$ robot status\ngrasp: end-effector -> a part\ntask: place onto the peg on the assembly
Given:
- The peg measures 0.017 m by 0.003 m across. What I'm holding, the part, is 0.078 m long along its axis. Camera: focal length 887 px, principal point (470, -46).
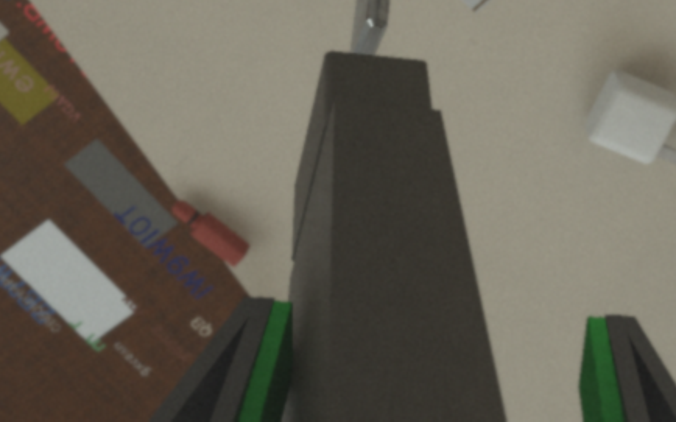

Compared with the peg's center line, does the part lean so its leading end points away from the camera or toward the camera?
Away

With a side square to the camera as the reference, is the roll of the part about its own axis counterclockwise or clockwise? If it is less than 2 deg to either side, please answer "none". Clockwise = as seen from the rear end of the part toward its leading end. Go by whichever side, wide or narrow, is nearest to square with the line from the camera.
Clockwise

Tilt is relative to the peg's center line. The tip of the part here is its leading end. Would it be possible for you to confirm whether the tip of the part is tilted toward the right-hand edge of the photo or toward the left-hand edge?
It is tilted toward the left-hand edge.

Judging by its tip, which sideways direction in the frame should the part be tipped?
Right

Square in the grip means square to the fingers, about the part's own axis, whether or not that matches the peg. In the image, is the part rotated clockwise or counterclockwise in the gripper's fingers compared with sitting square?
clockwise

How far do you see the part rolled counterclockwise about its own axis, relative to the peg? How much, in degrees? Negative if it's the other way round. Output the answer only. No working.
0

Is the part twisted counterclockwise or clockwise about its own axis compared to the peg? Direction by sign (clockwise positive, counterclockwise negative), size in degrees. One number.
0

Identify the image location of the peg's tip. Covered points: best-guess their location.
(366, 52)

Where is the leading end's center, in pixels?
(357, 126)

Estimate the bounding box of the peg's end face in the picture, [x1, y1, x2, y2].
[351, 26, 382, 76]

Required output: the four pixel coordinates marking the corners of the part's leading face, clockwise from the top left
(325, 48), (428, 58), (384, 193), (293, 187)

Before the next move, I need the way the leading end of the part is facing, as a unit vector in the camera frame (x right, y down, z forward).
[-0.12, -0.62, 0.78]

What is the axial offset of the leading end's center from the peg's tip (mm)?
10.8 mm

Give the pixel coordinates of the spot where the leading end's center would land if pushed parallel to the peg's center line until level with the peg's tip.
(366, 52)

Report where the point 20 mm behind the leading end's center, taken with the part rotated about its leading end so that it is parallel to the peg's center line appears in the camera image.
(338, 286)
